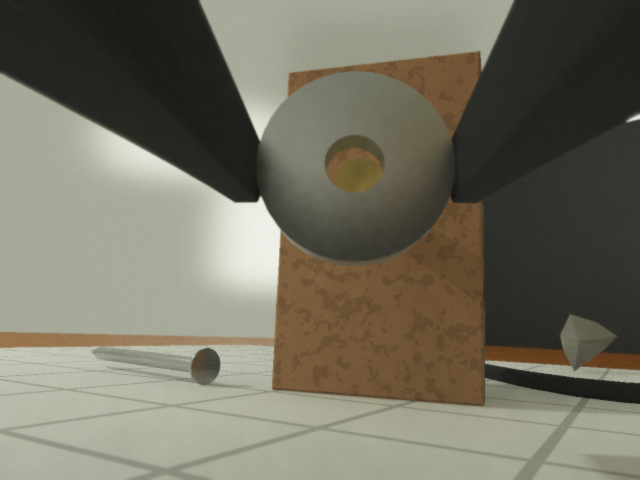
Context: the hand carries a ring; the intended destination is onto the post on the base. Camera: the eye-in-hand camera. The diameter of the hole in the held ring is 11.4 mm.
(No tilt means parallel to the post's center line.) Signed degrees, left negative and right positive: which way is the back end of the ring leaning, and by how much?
+13.7°
